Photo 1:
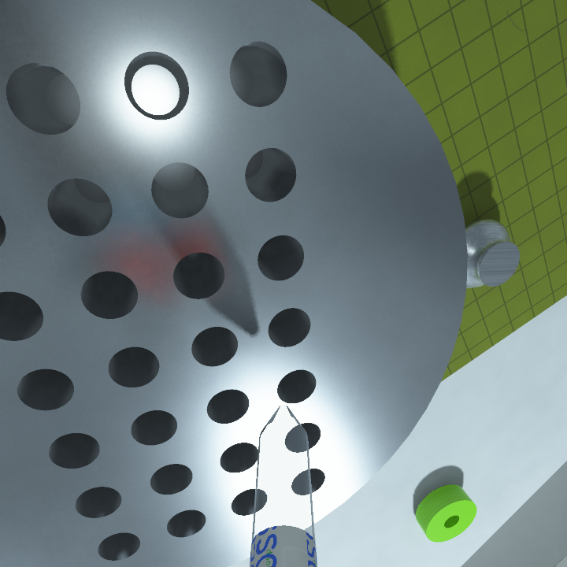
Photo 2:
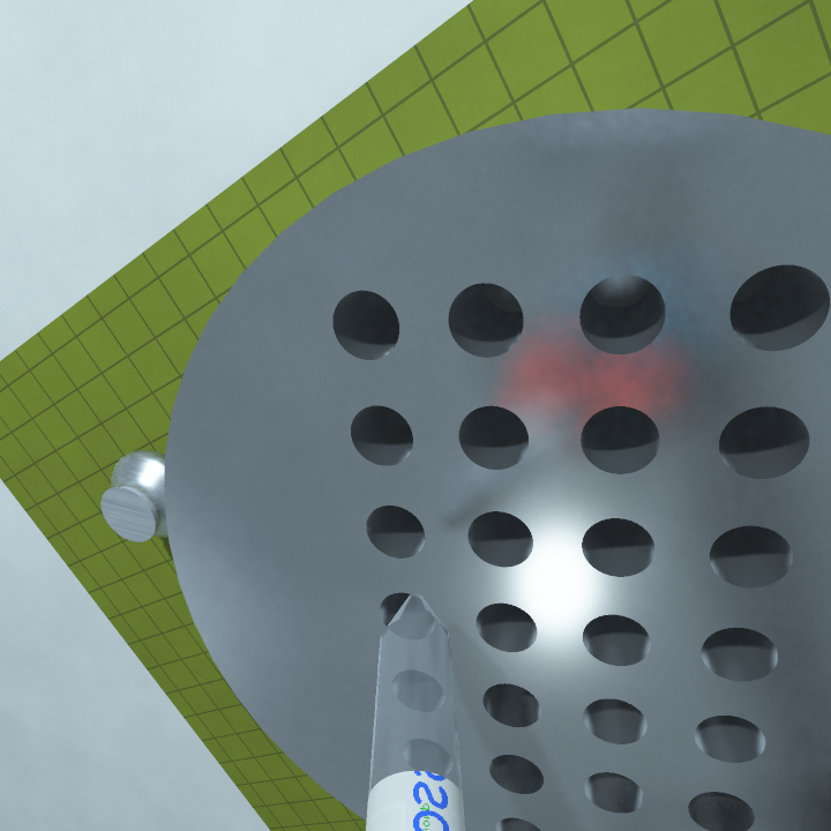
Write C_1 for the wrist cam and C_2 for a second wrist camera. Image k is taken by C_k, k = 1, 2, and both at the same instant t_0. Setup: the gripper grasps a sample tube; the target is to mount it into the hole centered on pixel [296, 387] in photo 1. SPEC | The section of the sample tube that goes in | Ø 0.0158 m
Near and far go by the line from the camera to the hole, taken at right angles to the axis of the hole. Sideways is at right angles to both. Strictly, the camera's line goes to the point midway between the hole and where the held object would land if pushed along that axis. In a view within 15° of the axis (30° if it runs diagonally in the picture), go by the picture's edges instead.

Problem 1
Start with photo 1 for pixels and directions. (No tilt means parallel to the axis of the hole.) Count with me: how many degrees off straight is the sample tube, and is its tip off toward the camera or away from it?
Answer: 6.1 degrees, away from the camera.
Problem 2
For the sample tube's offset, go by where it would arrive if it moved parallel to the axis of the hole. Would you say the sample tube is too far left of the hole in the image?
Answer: Yes
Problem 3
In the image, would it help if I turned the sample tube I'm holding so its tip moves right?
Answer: No
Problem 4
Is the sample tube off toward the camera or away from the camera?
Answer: toward the camera
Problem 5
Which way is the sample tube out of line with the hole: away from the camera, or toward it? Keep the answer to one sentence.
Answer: It is out of line toward the camera.
